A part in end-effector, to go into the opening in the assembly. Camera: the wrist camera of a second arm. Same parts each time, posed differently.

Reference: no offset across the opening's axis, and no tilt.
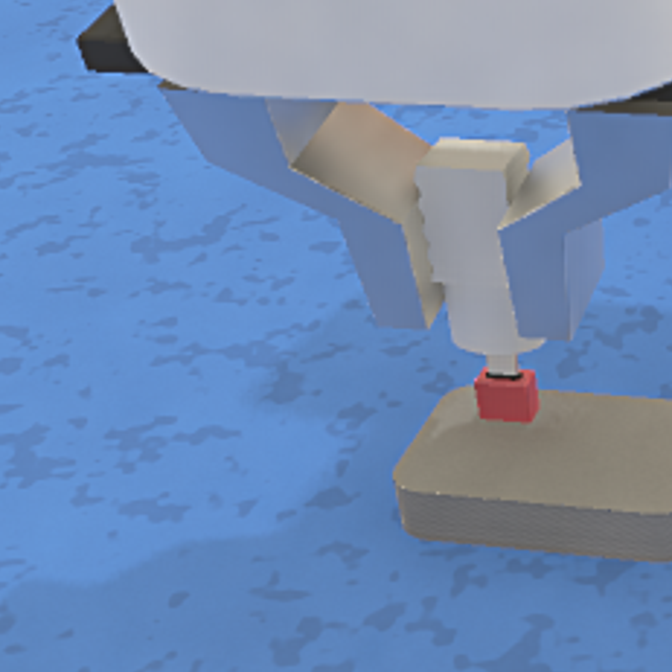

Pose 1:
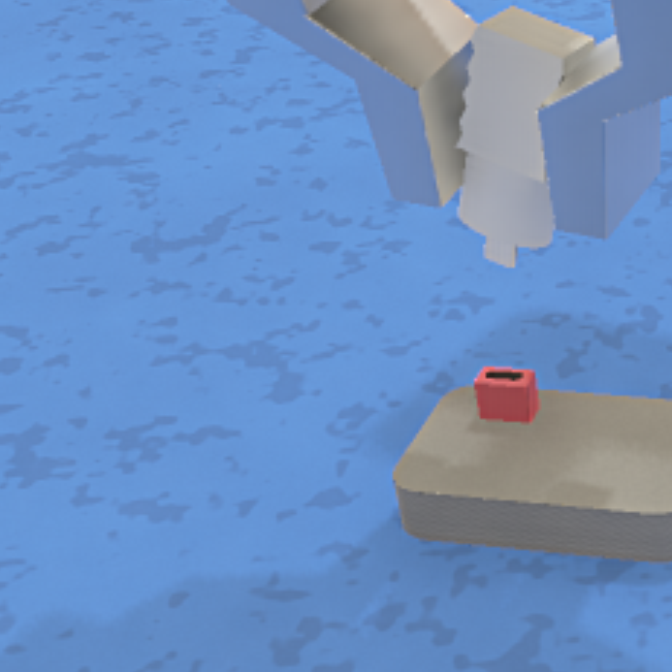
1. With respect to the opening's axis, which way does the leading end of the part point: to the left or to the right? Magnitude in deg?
left, 15 degrees
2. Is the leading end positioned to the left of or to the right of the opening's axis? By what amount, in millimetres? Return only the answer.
right, 2.0 mm
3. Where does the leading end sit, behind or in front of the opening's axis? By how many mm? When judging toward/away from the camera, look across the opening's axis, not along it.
in front, 0.9 mm
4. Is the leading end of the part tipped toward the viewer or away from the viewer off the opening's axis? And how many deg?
away, 5 degrees
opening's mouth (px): (504, 375)
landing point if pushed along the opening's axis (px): (516, 376)

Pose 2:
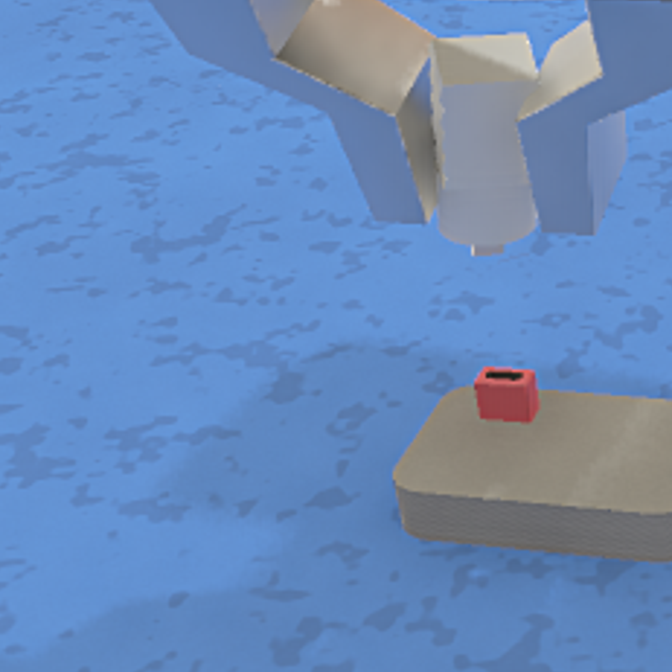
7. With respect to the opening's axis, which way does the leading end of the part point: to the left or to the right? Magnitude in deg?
left, 5 degrees
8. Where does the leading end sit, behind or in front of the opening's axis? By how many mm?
behind, 5.3 mm
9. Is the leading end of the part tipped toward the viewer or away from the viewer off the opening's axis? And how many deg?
away, 19 degrees
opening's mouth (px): (504, 375)
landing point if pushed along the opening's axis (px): (504, 359)

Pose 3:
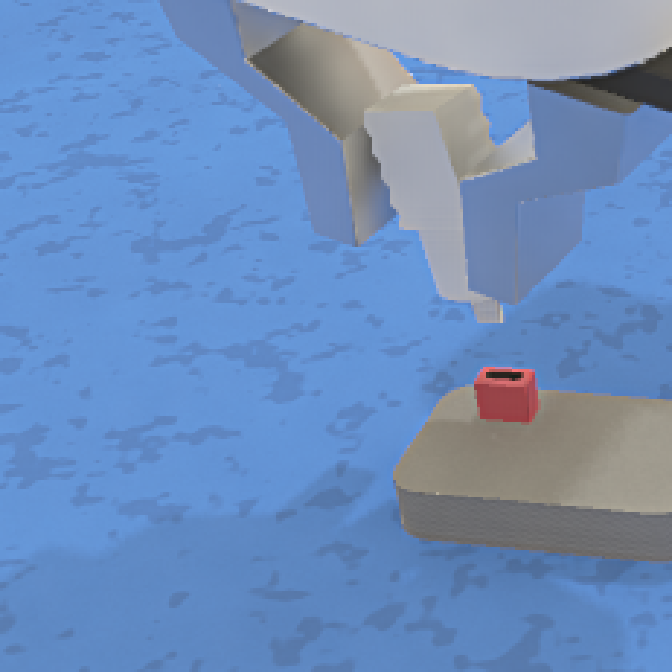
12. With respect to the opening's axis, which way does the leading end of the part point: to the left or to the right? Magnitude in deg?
right, 9 degrees
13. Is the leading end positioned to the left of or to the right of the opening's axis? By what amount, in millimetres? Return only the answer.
left, 0.7 mm
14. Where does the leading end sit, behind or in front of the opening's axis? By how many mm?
behind, 4.5 mm
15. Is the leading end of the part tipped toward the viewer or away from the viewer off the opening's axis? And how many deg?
toward, 4 degrees
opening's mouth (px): (504, 375)
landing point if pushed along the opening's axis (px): (498, 363)

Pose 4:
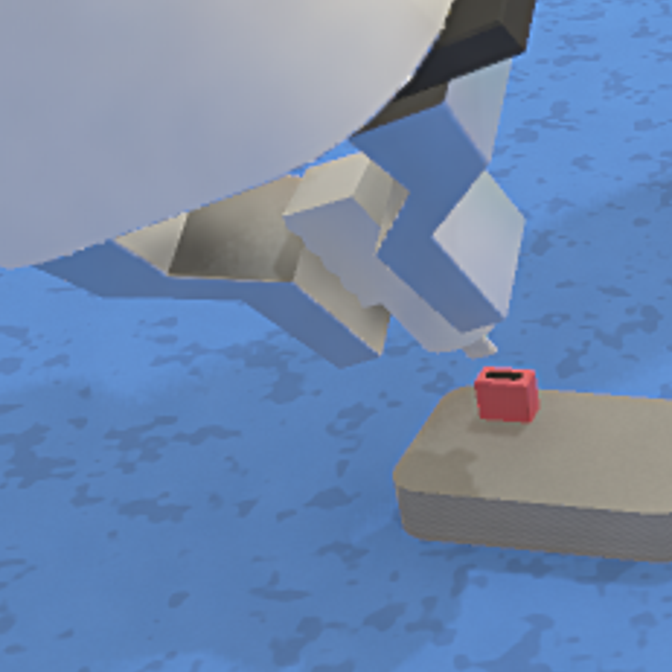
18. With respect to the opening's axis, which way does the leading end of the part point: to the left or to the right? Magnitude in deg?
right, 27 degrees
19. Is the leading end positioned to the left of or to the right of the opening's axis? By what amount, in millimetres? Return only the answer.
left, 2.9 mm
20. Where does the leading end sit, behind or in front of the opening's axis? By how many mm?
in front, 3.6 mm
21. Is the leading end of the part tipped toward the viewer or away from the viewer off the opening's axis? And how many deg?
away, 6 degrees
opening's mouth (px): (504, 375)
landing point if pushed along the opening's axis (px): (489, 388)

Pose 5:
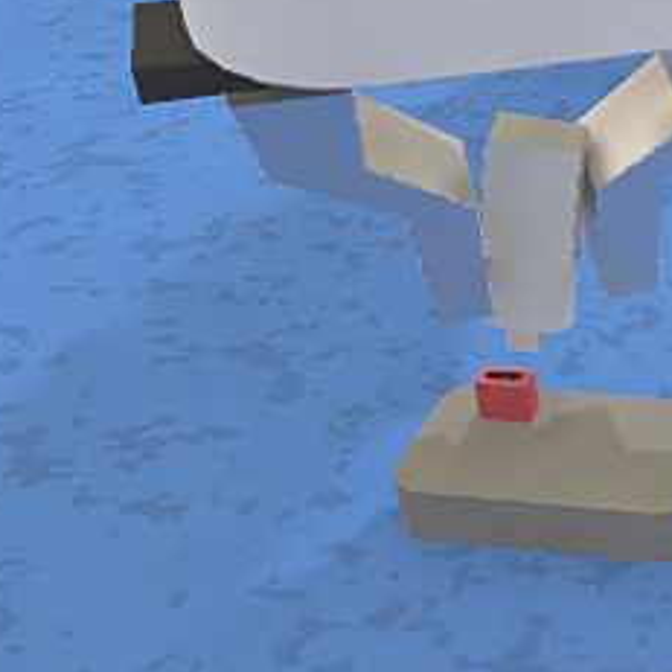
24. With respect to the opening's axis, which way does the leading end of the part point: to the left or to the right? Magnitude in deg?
left, 10 degrees
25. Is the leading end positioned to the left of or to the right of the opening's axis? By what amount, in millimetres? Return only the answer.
right, 3.9 mm
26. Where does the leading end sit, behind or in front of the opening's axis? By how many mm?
behind, 0.5 mm
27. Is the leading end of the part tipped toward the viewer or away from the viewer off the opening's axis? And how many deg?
away, 3 degrees
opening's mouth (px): (504, 375)
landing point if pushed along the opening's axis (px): (526, 370)
